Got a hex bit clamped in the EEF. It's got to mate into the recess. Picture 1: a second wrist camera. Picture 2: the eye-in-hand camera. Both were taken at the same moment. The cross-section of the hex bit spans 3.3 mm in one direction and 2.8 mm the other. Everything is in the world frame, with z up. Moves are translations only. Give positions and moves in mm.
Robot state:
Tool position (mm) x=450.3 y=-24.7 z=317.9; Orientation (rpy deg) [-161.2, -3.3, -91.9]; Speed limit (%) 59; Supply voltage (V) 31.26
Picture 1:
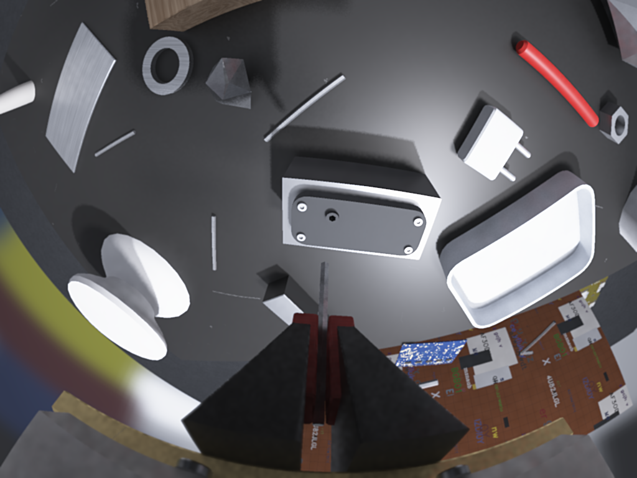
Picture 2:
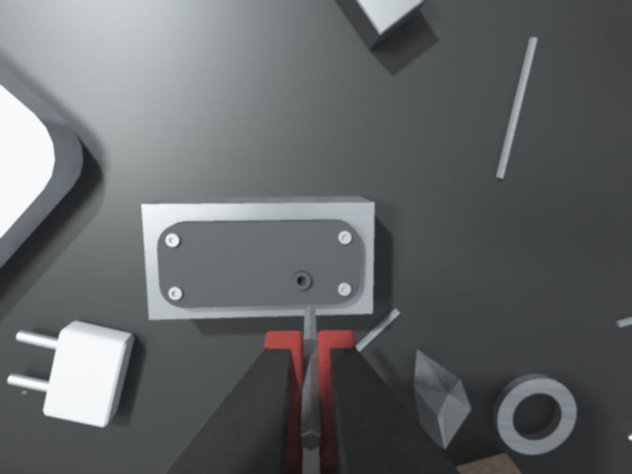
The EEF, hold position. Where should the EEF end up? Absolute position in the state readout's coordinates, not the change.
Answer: x=450.3 y=-24.7 z=317.9
